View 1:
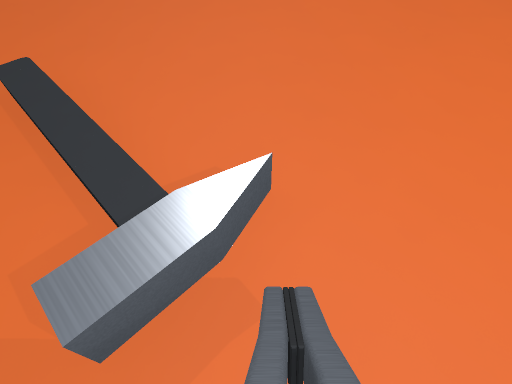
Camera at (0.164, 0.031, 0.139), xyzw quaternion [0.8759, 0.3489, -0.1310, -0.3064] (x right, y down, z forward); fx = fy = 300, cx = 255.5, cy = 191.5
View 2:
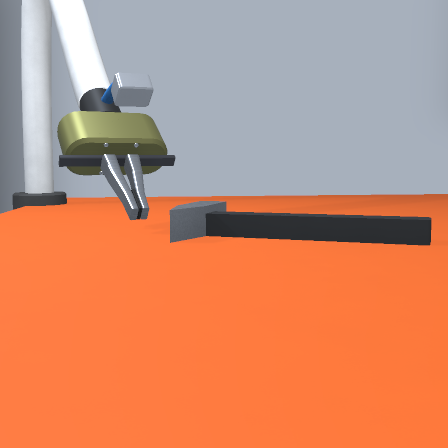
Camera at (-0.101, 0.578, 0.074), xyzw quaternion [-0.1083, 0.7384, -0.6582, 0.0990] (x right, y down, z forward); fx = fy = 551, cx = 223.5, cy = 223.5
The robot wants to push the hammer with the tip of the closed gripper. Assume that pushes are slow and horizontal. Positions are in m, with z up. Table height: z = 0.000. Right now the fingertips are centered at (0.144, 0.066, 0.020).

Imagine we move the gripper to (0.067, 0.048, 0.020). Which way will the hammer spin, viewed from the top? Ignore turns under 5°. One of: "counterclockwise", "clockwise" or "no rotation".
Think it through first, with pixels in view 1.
The push goes from (287, 305) to (137, 220).
In view 1, it goes mostly left.
The center of mass is at (153, 233). Projected to the push's height, it's at (149, 227).
The push's line passes through the center of mass.
Pushing left, through the center of mass, slides it with almost no turn.
Answer: no rotation

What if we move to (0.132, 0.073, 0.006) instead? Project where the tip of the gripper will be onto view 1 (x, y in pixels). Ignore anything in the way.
(273, 286)

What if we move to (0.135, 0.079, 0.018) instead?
(289, 269)
